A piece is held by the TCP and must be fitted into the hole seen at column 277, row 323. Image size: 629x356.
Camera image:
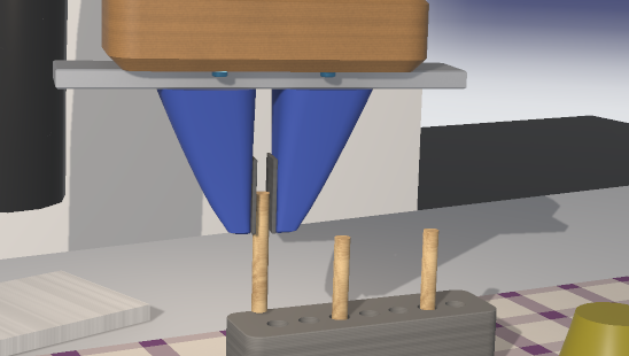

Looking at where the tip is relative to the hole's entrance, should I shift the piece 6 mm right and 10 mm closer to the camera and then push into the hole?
Yes. It's already straight, so go ahead.
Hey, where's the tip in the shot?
(259, 310)
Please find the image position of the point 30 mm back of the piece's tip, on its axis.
(261, 222)
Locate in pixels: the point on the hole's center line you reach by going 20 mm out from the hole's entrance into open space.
(279, 263)
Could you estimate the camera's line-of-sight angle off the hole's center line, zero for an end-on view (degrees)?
71.7°
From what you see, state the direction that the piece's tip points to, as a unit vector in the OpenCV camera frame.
[-0.03, 0.99, 0.15]
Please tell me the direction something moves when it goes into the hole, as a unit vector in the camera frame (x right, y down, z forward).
[-0.04, 0.99, 0.15]
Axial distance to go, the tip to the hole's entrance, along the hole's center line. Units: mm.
1 mm
